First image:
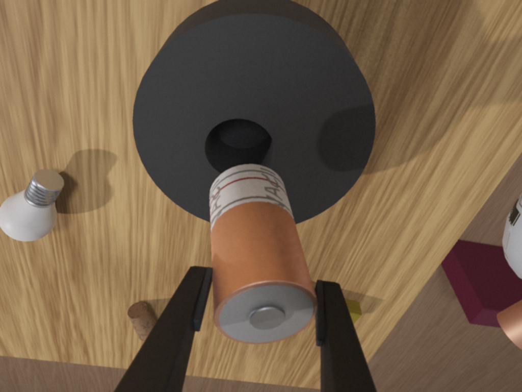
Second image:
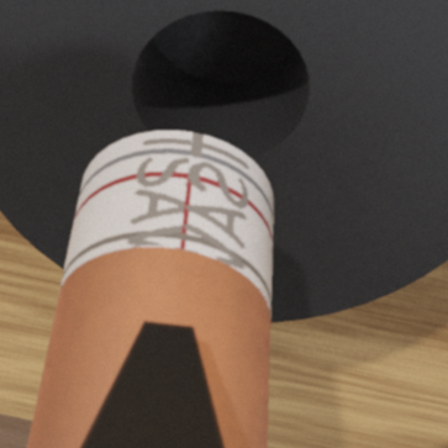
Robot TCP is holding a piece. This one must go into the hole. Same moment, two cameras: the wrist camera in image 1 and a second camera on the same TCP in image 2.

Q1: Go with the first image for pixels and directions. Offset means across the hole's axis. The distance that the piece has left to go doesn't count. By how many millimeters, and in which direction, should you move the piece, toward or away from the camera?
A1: 5.7 mm toward the camera
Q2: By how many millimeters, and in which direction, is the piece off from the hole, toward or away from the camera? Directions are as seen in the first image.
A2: 5.7 mm away from the camera
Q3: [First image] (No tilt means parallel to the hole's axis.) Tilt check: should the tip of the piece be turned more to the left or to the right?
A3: right
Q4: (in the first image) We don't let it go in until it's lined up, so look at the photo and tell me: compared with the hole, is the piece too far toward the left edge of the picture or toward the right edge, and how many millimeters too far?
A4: Toward the right edge, 5.1 mm
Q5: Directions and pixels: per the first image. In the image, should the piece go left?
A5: Yes
